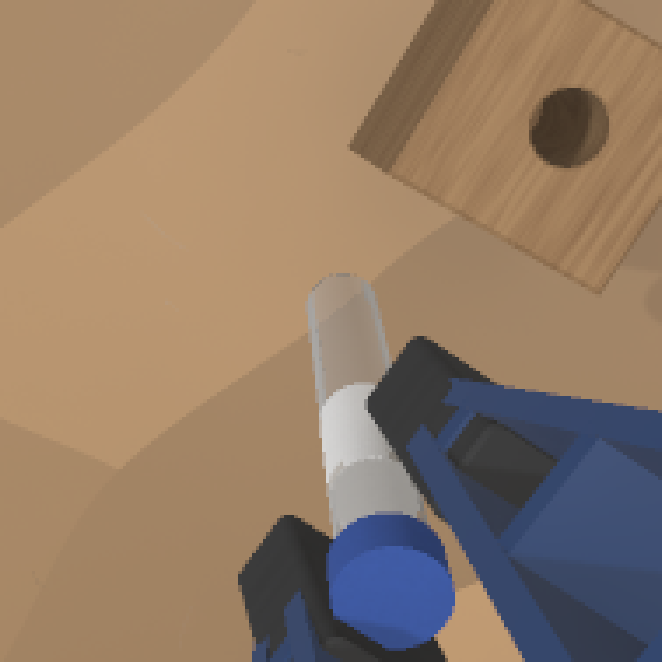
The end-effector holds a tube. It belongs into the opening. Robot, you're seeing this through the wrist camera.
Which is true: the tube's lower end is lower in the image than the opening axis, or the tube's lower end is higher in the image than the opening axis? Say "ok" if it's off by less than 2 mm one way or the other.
lower

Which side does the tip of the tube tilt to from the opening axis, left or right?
right

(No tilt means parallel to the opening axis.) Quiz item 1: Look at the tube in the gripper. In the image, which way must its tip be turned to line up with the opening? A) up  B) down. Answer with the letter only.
B

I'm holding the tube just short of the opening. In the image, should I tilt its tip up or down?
Down
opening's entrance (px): [570, 128]
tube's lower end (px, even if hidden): [341, 303]
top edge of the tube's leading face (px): [343, 274]
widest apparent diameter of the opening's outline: 83 px
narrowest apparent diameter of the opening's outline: 76 px
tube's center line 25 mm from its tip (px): [354, 376]
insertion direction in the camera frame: [0.00, -0.25, 0.97]
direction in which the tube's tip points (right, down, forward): [0.10, -0.41, 0.91]
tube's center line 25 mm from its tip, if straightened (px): [374, 346]
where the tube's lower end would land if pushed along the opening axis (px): [323, 280]
